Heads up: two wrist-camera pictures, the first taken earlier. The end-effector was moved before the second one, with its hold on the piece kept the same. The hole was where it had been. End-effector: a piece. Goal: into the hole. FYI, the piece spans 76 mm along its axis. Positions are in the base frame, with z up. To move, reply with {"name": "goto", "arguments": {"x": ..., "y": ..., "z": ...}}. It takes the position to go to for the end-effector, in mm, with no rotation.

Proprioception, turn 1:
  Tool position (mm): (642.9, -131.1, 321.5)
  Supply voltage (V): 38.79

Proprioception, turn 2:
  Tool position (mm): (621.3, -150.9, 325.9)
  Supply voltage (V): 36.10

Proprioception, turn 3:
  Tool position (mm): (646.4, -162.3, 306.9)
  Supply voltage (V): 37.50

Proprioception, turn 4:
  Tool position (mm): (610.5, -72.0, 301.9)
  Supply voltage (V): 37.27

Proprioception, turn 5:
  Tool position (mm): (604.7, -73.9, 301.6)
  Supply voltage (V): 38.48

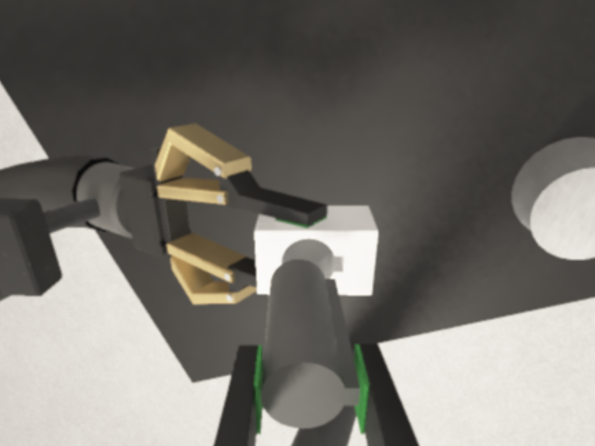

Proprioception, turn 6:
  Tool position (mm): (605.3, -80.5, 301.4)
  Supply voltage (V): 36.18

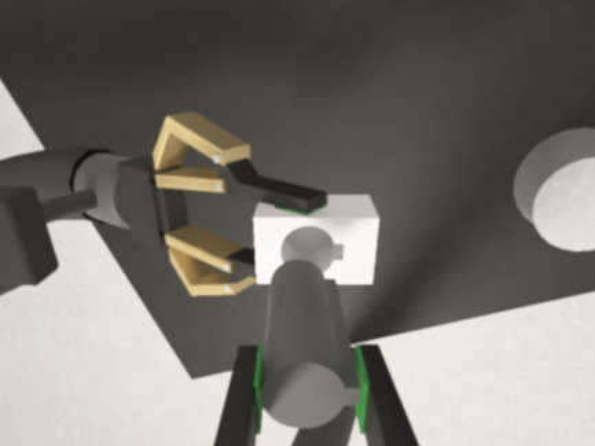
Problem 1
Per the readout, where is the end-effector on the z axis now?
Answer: 301.4
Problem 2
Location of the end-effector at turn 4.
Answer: (610.5, -72.0, 301.9)
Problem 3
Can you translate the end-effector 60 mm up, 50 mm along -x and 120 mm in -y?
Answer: {"name": "goto", "arguments": {"x": 555.3, "y": -200.5, "z": 361.4}}
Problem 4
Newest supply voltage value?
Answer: 36.18 V
